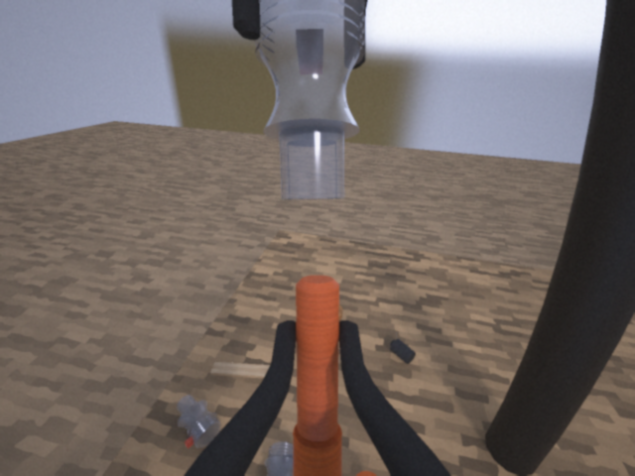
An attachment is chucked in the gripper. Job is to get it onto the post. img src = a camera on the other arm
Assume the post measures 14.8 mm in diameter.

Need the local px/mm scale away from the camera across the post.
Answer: 0.8
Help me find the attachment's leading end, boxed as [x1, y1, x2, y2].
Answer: [281, 198, 344, 199]
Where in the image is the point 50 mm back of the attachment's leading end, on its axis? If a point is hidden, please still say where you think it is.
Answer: (309, 37)
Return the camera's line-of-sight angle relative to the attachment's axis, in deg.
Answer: 89°
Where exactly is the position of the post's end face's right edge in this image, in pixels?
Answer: (333, 278)
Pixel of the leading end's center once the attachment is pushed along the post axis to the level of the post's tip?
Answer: (313, 277)
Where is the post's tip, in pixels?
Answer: (317, 278)
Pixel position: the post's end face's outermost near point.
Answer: (317, 283)
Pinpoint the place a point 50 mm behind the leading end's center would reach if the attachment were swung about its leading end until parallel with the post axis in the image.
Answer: (312, 38)
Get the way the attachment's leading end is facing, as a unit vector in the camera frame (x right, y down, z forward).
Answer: [0.02, 0.99, 0.15]
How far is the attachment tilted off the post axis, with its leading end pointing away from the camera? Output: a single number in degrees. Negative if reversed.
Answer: 1
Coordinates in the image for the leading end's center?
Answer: (313, 198)
